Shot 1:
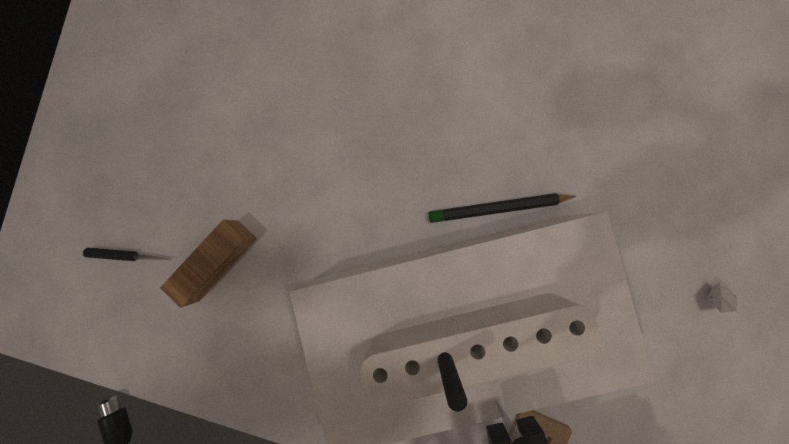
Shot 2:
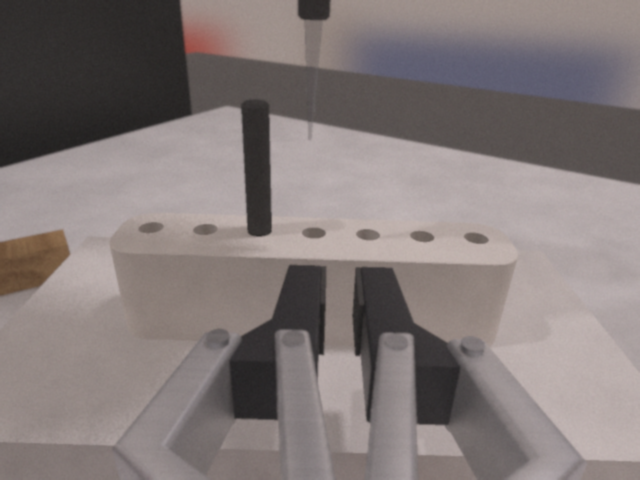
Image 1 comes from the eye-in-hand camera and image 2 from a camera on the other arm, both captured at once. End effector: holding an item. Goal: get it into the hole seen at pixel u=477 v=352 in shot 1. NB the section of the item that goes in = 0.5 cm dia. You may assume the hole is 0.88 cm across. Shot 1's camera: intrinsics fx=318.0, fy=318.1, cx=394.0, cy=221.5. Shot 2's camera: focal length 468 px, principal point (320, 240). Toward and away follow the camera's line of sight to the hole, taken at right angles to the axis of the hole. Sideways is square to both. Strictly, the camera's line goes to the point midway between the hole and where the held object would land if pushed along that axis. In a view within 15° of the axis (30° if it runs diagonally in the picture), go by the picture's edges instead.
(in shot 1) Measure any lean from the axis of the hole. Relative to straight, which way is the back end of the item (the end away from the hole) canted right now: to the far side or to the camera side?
Camera side
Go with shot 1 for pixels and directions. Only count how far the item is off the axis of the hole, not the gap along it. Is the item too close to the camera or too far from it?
Too far
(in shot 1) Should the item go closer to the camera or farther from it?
Closer
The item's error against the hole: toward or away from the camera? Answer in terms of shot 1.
Away
